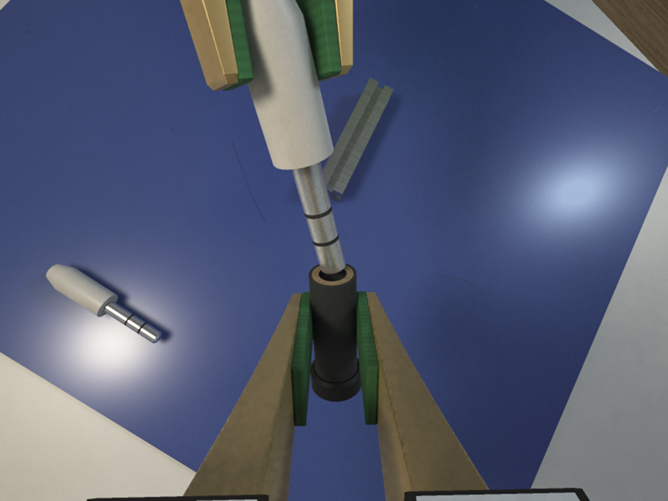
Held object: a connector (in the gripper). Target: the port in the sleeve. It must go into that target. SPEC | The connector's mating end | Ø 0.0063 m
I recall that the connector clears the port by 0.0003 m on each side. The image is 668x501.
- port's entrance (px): [332, 273]
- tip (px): [334, 268]
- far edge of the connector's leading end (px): [333, 263]
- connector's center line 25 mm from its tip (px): [309, 177]
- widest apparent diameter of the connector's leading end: 18 px
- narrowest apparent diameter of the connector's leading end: 10 px
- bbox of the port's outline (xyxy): [318, 266, 346, 281]
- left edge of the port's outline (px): [318, 274]
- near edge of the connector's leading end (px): [334, 274]
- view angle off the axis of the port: 58°
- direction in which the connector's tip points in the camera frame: [0.21, 0.81, 0.55]
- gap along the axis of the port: 0.5 mm
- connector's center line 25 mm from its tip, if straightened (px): [330, 171]
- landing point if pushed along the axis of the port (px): [334, 270]

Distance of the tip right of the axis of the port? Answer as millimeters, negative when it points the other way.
0.4

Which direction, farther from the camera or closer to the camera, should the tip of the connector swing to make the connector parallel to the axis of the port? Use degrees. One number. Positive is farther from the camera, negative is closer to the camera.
-5

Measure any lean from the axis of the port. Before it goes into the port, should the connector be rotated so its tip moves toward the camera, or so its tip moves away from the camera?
It should be rotated so its tip moves toward the camera.

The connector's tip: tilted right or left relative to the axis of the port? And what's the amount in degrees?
11° right

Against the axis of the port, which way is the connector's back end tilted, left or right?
left

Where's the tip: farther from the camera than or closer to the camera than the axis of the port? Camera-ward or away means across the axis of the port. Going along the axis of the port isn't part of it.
farther

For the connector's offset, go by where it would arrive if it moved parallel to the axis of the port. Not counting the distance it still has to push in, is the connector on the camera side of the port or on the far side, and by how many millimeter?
On the far side, 1.4 mm.
